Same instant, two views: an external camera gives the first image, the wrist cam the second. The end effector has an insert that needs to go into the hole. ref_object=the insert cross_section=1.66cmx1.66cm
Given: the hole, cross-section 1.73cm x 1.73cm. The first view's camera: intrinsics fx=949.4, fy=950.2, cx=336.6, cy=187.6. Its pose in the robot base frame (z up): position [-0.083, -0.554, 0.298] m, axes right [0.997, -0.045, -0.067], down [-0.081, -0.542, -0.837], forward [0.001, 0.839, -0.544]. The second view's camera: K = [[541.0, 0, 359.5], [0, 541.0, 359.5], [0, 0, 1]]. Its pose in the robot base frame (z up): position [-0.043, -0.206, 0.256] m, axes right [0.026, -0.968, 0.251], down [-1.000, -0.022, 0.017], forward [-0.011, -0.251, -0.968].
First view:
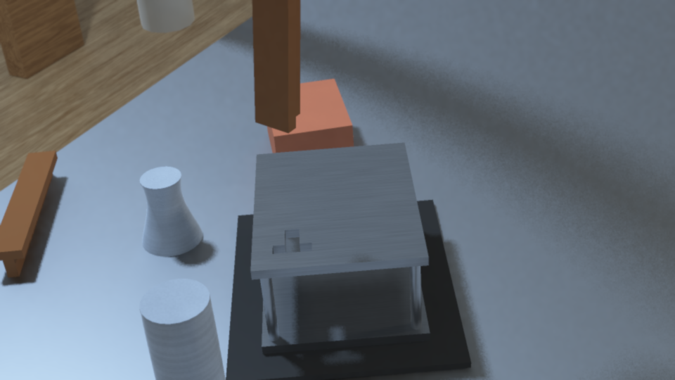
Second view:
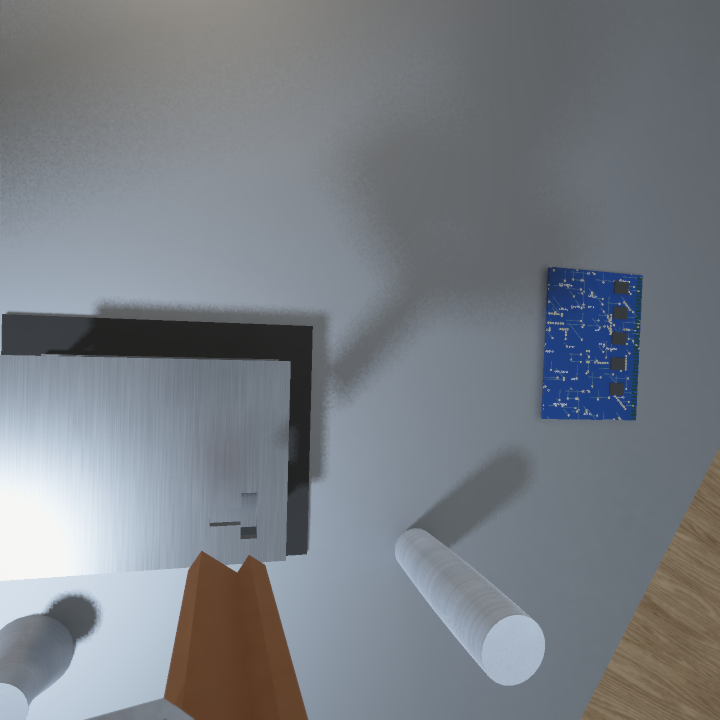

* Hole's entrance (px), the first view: (292, 240)
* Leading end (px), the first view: (283, 119)
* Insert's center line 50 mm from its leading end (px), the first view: (282, 5)
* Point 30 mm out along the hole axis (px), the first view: (285, 184)
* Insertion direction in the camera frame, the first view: [0.07, 0.84, 0.54]
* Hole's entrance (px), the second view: (233, 516)
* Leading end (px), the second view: (221, 576)
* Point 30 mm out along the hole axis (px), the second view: (236, 544)
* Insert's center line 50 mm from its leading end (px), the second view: (221, 665)
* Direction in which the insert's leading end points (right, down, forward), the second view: [-0.25, 0.08, 0.97]
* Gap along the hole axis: 58.6 mm
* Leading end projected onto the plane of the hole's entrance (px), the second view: (220, 512)
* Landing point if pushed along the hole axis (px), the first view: (295, 234)

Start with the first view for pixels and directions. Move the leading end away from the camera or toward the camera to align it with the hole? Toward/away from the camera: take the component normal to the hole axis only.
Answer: Toward

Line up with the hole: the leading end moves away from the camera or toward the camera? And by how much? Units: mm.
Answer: Toward, 4.6 mm

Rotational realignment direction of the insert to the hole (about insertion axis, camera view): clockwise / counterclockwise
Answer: counterclockwise

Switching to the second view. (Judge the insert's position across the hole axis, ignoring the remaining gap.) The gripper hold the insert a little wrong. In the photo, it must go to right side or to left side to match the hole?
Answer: Right side
